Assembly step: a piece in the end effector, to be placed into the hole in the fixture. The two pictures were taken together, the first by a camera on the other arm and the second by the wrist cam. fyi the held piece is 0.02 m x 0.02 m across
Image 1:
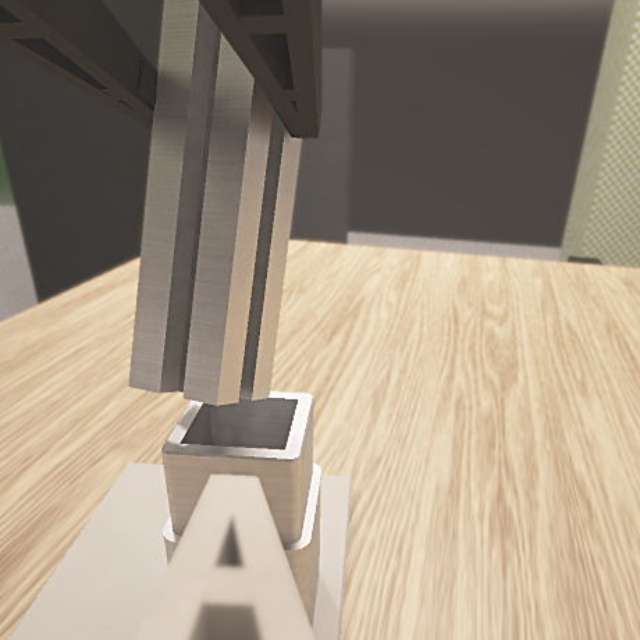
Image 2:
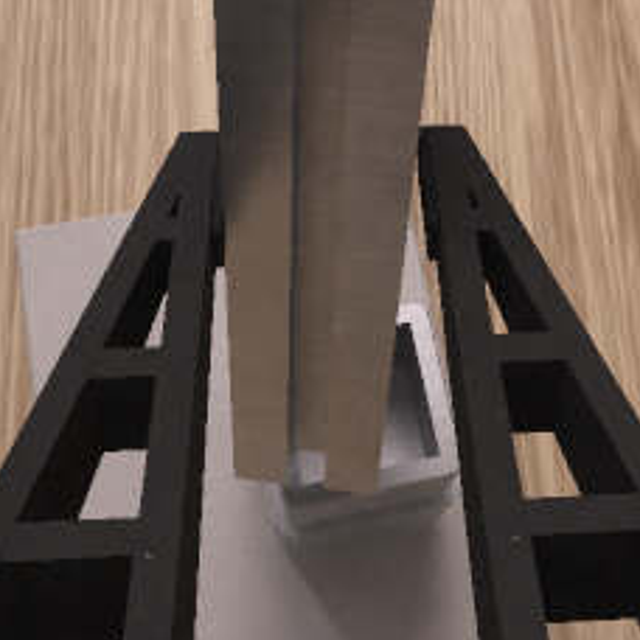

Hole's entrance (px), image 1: (243, 419)
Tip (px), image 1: (202, 392)
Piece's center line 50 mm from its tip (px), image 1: (230, 134)
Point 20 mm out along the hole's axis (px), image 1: (238, 331)
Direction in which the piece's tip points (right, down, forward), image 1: [-0.14, 0.98, 0.13]
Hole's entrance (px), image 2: (357, 401)
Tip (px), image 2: (315, 424)
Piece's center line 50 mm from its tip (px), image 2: (325, 192)
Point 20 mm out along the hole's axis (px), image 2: (363, 372)
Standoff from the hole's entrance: 7.9 mm
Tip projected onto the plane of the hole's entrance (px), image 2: (315, 434)
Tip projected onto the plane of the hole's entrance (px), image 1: (205, 426)
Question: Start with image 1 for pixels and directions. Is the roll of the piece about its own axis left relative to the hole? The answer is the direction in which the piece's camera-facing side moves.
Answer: Yes
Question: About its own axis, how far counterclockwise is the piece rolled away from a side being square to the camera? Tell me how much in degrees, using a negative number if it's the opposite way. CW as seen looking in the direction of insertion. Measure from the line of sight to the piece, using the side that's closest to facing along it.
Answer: -34
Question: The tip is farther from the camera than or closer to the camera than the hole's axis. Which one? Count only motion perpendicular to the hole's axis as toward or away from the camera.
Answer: Closer
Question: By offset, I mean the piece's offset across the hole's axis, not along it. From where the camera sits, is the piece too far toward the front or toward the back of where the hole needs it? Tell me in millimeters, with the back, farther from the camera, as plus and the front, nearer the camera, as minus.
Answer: -1.4 mm
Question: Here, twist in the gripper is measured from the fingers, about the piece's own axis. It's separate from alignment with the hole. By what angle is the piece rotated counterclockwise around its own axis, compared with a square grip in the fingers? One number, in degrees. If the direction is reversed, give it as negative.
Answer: -9
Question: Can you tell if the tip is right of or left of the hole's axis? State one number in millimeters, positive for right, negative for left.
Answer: -8.0
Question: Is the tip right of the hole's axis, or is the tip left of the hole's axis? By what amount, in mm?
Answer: Left, 8.0 mm
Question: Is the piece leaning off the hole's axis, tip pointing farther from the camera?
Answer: No
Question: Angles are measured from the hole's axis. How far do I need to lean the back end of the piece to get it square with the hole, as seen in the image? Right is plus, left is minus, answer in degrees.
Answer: -11°
